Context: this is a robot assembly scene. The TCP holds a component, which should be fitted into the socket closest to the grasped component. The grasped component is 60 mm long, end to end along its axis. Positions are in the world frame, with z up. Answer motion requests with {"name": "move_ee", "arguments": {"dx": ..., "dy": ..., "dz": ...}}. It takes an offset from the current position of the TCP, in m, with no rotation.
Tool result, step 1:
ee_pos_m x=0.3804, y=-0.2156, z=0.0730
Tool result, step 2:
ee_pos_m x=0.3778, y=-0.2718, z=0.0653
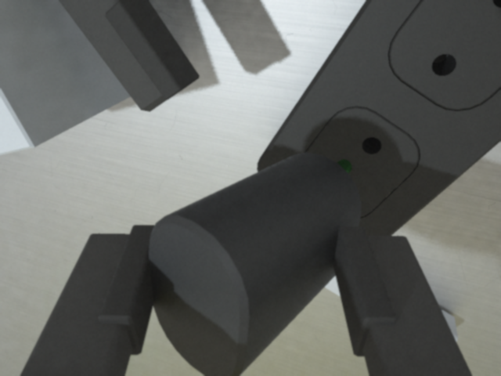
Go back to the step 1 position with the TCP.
{"name": "move_ee", "arguments": {"dx": 0.0026, "dy": 0.0562, "dz": 0.0077}}
